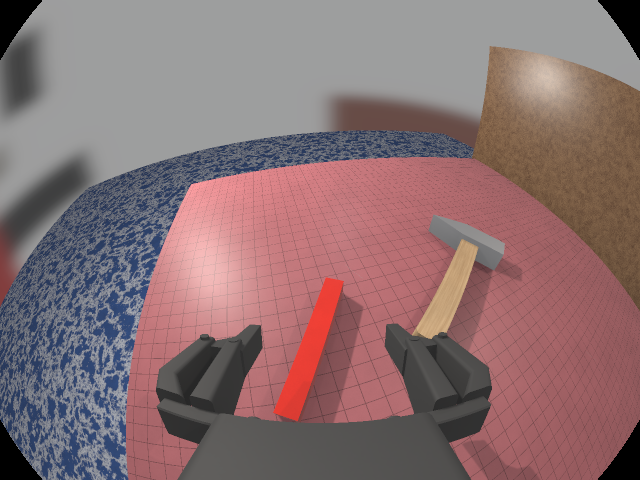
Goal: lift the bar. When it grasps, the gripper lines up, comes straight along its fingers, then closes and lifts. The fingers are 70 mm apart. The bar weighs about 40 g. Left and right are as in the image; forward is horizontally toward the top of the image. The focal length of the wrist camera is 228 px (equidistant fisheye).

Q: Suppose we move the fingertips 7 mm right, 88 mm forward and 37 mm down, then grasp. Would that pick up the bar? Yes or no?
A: No

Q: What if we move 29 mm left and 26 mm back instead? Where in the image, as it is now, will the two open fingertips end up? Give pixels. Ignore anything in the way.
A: (206, 372) and (336, 383)

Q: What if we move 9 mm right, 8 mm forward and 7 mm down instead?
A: (280, 331) and (394, 328)

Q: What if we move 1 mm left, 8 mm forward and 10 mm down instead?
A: (265, 331) and (378, 331)

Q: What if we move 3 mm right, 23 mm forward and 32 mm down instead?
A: (279, 328) and (375, 327)

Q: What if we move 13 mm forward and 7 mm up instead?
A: (262, 311) and (384, 310)

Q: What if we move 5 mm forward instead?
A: (263, 329) and (384, 328)

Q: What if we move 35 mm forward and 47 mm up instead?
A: (254, 232) and (390, 231)

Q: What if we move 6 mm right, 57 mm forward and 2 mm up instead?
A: (281, 262) and (379, 261)
